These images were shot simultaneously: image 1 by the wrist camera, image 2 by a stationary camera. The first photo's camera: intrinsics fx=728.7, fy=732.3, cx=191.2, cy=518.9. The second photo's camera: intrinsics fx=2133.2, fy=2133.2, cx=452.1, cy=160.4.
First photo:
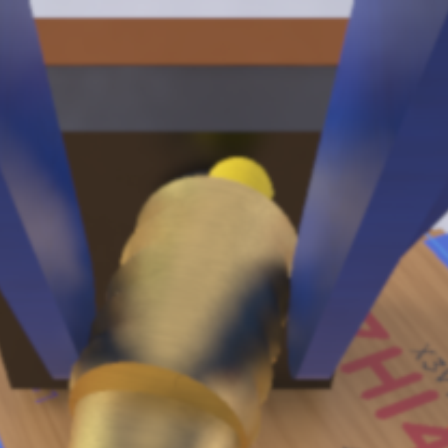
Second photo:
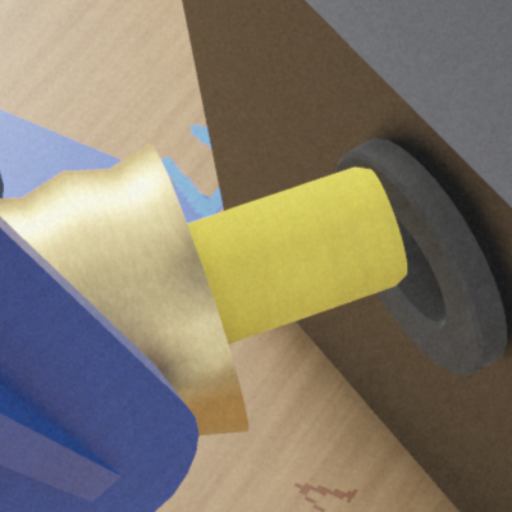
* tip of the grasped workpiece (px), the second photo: [386, 222]
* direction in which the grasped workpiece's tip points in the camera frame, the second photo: [0.93, -0.31, 0.20]
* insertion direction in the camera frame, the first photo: [0.00, -0.85, 0.52]
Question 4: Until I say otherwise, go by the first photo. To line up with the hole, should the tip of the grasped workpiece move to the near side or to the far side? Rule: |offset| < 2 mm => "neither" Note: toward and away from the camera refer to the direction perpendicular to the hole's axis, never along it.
far side
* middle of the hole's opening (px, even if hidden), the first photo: [210, 240]
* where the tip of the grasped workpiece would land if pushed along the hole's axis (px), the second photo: [424, 201]
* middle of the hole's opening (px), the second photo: [404, 266]
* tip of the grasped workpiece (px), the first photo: [240, 186]
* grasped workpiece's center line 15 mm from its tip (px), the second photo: [226, 277]
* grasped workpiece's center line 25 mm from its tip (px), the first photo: [206, 286]
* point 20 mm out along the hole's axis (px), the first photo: [212, 316]
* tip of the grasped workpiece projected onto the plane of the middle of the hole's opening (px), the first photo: [240, 171]
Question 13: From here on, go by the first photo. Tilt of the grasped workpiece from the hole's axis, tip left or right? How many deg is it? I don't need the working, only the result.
14.2° right
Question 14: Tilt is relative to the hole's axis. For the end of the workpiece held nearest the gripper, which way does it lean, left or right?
left
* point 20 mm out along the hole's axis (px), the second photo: [227, 370]
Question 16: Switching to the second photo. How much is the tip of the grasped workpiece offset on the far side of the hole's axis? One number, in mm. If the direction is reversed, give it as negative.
-14.2
